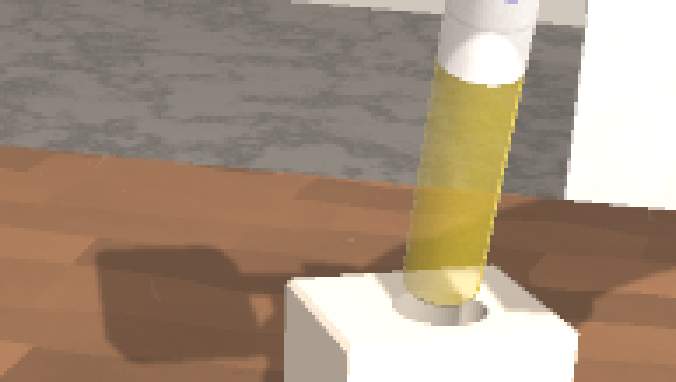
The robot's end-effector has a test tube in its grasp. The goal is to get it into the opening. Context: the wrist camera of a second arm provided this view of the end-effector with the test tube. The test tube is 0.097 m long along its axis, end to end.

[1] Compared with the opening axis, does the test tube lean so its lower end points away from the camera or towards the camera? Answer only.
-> away
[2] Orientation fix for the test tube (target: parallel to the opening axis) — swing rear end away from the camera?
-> yes
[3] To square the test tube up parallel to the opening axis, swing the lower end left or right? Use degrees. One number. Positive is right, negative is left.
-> 5
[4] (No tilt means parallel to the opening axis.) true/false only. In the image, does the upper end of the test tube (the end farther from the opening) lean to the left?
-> false
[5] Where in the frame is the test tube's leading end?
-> (440, 284)
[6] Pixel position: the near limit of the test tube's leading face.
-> (437, 306)
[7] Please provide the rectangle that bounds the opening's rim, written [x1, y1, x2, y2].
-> [392, 291, 488, 326]
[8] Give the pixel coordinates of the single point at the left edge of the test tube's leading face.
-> (405, 279)
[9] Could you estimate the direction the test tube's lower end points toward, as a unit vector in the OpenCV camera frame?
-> [-0.12, 0.70, 0.71]
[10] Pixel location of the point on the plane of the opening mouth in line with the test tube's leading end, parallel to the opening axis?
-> (438, 312)
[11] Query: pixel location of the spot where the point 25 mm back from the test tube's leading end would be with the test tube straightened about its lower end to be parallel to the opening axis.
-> (451, 157)
